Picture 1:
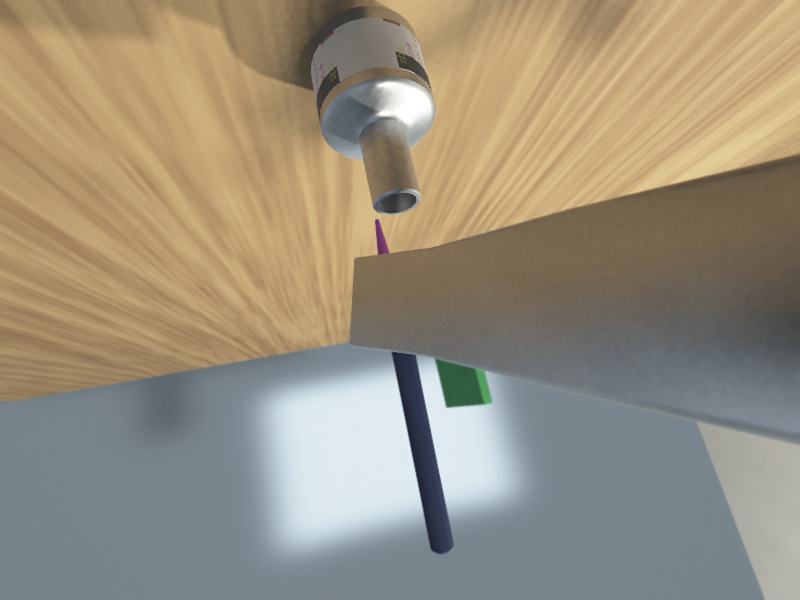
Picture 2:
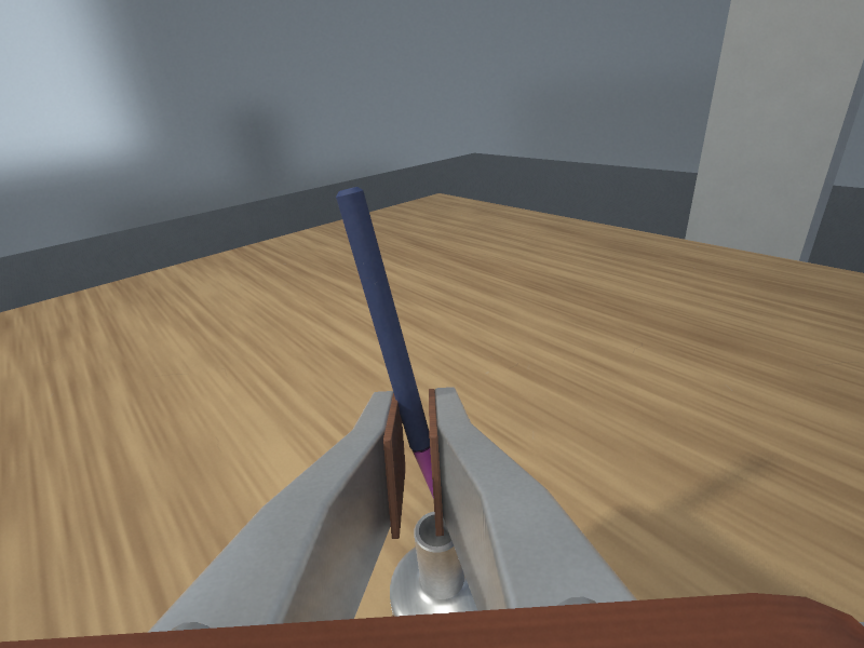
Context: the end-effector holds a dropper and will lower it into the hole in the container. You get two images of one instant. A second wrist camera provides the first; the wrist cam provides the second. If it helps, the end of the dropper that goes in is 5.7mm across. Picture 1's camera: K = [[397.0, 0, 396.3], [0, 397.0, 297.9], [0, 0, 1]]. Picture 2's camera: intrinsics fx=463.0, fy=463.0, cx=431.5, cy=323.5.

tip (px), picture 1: (376, 219)
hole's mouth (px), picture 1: (397, 203)
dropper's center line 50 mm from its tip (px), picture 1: (412, 399)
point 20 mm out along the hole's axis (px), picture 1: (413, 273)
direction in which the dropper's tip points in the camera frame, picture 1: [-0.20, -0.98, 0.05]
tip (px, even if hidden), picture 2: (437, 503)
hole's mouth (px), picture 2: (437, 529)
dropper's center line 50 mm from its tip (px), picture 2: (393, 349)
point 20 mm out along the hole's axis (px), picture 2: (432, 477)
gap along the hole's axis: 1 mm
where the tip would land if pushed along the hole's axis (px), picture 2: (438, 506)
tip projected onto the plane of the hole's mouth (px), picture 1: (376, 216)

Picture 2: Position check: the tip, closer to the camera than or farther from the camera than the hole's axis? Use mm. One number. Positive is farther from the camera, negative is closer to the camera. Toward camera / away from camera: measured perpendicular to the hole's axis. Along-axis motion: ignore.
8

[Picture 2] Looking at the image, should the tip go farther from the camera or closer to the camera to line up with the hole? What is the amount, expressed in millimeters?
closer, 8 mm

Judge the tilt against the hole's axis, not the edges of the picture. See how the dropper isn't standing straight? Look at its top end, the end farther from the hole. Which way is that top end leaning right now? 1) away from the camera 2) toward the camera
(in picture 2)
1

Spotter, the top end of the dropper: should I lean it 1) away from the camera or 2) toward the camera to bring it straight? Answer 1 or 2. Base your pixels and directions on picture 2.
2

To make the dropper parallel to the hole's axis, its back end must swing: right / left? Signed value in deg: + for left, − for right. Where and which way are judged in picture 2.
-8

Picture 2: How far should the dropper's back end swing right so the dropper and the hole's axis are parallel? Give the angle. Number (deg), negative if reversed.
8

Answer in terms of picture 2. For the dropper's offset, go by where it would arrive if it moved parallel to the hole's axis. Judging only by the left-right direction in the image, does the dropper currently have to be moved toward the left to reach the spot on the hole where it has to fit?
Yes

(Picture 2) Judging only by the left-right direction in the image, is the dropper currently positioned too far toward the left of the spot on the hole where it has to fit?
No

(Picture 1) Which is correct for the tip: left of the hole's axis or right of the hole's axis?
left

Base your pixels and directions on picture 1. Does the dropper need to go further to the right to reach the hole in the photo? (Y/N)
Y
